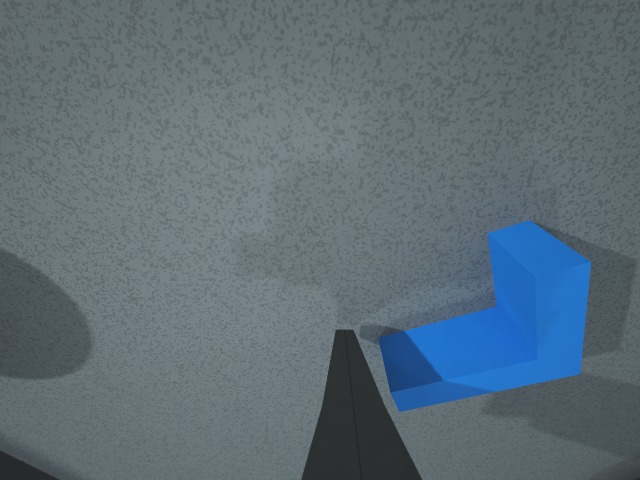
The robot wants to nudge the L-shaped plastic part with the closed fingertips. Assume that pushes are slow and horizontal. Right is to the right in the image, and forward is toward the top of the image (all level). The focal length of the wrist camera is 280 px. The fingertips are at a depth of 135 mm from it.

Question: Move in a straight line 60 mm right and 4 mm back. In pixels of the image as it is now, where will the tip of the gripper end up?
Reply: (466, 340)

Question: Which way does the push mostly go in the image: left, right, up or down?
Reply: right

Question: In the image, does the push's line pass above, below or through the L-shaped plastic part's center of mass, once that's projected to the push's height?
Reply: Below it

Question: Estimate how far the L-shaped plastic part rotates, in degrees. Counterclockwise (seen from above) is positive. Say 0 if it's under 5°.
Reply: 30

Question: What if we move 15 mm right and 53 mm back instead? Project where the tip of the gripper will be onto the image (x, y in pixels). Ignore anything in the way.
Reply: (366, 398)
